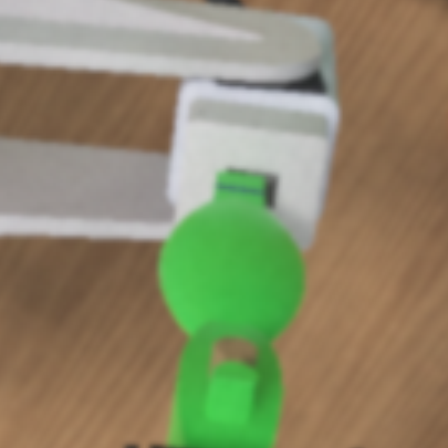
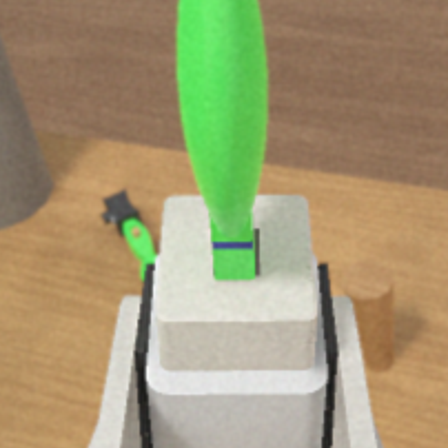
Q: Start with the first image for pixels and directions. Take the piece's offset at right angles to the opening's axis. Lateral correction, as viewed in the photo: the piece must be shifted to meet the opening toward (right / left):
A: Right

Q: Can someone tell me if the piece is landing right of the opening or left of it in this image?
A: It's landing left of it.

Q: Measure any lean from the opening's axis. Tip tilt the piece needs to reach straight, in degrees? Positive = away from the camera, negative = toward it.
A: -2°
